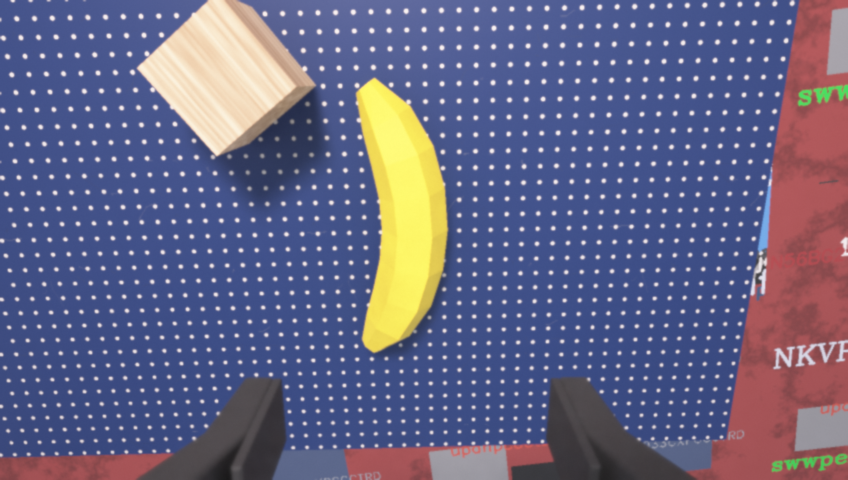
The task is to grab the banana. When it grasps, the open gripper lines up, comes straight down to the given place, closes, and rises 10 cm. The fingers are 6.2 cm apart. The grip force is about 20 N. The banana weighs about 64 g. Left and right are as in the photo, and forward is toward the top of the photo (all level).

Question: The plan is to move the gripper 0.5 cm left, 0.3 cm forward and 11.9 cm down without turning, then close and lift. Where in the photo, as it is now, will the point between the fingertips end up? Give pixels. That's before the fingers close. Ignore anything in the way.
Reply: (406, 246)

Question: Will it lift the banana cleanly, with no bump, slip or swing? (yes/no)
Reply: no
